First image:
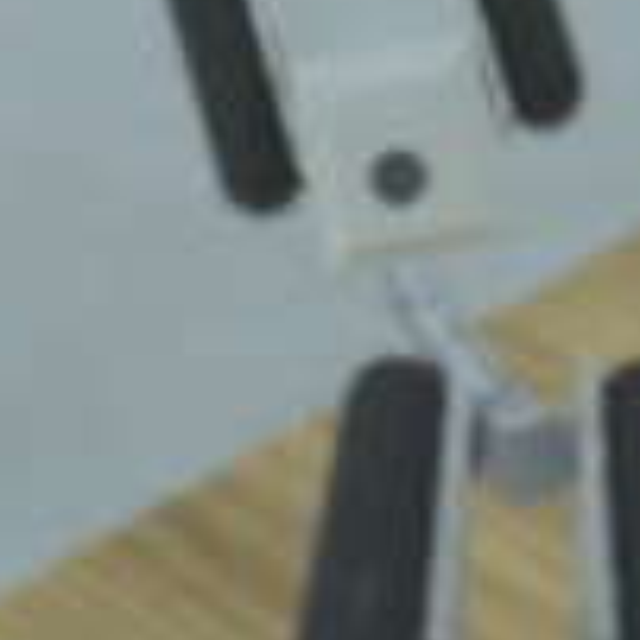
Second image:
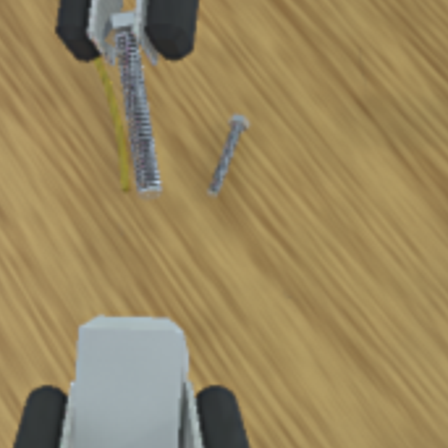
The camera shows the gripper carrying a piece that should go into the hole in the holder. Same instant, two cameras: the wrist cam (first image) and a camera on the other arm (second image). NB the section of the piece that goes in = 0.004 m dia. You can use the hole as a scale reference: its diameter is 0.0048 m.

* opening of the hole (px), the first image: [399, 178]
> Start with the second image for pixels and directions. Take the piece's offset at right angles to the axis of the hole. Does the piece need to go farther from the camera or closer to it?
Closer to the camera, by 1 mm.
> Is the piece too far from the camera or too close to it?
Too far from the camera, by 1 mm.
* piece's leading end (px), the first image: [407, 280]
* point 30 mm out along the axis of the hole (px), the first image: [411, 300]
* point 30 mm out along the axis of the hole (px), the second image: [150, 140]
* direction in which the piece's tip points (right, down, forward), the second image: [0.13, 0.94, -0.32]
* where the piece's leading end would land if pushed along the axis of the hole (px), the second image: [143, 330]
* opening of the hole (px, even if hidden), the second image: [140, 328]
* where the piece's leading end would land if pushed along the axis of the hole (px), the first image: [399, 194]
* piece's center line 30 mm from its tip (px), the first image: [523, 453]
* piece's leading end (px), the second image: [149, 195]
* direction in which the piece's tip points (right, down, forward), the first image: [-0.28, -0.31, 0.91]
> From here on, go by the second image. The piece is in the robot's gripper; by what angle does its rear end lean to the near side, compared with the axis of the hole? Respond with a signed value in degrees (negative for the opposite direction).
-6
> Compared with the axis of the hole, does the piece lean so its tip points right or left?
right
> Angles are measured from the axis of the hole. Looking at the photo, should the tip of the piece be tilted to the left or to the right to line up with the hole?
To the left.
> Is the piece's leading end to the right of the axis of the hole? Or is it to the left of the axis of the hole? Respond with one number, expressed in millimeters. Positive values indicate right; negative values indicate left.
0
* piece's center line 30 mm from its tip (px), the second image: [124, 29]
